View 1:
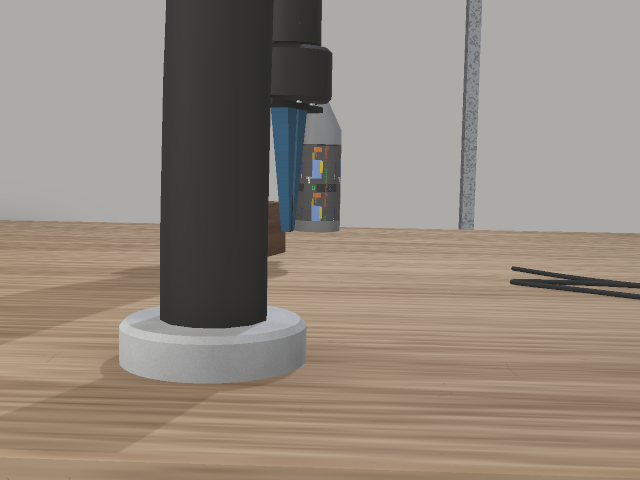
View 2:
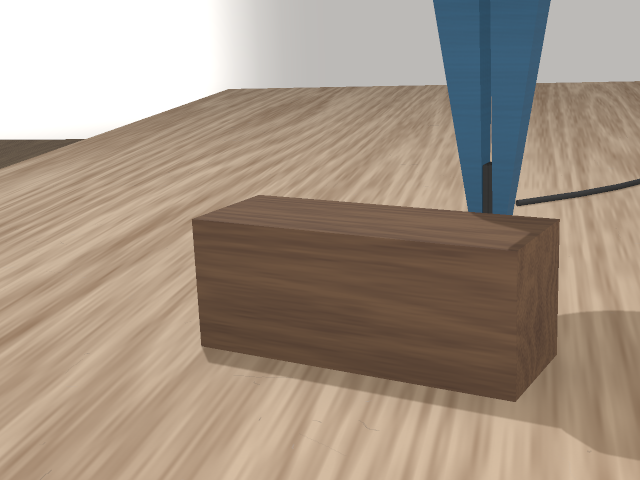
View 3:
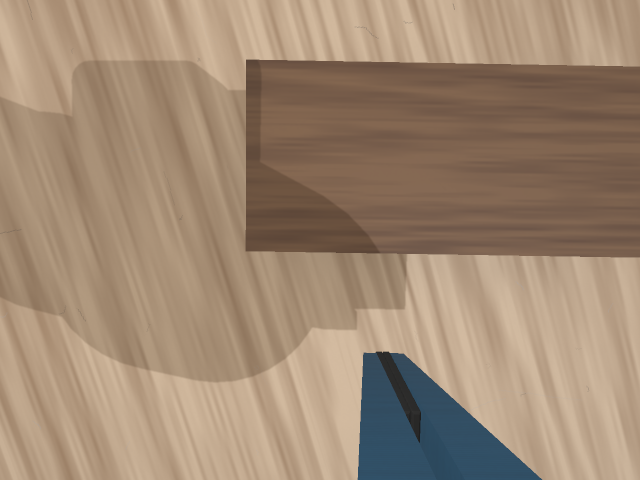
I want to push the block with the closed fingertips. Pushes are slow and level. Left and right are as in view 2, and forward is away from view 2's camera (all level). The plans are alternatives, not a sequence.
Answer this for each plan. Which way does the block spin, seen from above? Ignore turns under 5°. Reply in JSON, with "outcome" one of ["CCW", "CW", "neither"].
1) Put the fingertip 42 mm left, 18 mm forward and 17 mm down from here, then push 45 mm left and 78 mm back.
{"outcome": "CCW"}
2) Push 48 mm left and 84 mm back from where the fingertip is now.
{"outcome": "CW"}
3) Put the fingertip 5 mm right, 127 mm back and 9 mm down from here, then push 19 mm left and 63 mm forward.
{"outcome": "CCW"}
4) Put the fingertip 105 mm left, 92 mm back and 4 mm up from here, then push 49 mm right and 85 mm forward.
{"outcome": "CW"}
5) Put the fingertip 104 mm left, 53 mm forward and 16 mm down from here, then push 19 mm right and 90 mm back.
{"outcome": "CCW"}
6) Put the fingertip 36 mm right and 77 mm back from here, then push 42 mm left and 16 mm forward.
{"outcome": "neither"}
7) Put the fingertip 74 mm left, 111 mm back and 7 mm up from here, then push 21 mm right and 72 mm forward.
{"outcome": "neither"}
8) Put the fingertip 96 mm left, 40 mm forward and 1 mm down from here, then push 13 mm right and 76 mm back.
{"outcome": "CCW"}
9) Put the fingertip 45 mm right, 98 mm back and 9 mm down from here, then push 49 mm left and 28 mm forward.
{"outcome": "neither"}
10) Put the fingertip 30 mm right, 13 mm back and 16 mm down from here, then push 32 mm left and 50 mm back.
{"outcome": "CW"}
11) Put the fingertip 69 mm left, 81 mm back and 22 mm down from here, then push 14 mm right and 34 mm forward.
{"outcome": "neither"}
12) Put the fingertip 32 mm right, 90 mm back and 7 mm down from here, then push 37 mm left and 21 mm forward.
{"outcome": "neither"}
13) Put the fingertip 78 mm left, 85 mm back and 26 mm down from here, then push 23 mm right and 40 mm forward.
{"outcome": "neither"}
